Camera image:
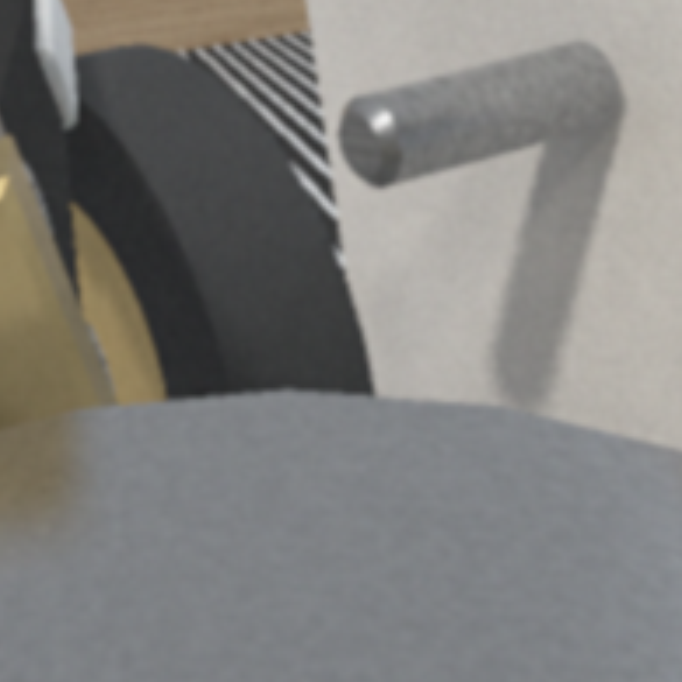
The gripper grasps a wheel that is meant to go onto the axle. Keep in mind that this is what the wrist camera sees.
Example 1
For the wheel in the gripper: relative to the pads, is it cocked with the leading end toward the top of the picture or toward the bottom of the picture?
Down
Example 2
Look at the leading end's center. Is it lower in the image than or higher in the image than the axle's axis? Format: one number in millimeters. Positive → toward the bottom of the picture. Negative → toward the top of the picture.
12.6
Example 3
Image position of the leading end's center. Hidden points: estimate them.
[193, 334]
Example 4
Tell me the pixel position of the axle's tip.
[359, 144]
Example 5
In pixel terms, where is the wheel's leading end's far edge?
[70, 361]
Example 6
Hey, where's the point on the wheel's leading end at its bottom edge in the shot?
[283, 641]
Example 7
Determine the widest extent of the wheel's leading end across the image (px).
620 px
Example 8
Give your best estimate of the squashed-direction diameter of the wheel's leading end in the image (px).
294 px
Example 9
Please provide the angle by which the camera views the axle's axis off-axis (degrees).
54.1 degrees
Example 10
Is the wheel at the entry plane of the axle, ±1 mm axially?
No
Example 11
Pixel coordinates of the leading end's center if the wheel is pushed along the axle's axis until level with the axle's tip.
[395, 271]
